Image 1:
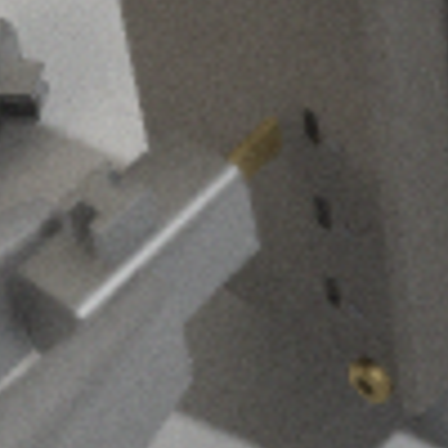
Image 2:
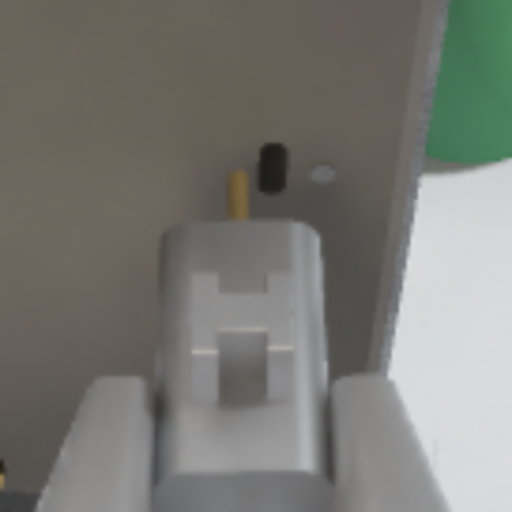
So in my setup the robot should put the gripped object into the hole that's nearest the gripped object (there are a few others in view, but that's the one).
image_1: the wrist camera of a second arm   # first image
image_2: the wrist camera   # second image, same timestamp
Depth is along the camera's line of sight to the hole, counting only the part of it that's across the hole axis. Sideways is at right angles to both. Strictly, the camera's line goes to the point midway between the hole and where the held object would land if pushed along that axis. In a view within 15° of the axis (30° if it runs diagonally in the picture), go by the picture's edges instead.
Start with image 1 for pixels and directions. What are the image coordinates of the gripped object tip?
[276, 131]
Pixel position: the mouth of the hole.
[311, 127]
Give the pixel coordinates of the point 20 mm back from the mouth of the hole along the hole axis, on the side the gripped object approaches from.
[176, 252]
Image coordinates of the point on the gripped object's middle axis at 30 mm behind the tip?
[67, 327]
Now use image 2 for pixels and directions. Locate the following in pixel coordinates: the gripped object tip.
[238, 192]
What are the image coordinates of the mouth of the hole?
[272, 169]
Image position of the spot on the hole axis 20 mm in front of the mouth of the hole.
[275, 370]
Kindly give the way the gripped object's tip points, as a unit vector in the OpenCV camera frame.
[-0.03, -0.76, 0.65]
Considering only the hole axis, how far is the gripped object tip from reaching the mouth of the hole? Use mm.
2.7 mm
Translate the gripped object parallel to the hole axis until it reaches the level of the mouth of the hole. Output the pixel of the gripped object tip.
[238, 167]
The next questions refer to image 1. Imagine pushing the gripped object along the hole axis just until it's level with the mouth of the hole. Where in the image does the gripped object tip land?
[293, 115]
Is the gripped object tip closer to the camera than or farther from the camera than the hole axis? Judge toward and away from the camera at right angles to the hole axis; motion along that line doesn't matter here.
farther
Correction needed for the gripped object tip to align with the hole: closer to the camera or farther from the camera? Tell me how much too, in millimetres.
closer, 1.4 mm
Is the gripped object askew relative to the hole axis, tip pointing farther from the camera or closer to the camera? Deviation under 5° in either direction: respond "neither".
neither
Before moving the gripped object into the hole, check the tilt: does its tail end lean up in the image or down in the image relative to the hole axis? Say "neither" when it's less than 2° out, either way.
neither
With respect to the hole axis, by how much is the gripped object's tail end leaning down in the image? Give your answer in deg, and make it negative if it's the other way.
1
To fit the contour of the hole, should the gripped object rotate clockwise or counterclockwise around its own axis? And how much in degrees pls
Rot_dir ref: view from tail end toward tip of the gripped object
clockwise, 2°
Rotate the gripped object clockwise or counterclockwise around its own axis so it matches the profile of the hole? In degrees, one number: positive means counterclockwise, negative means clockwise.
-2
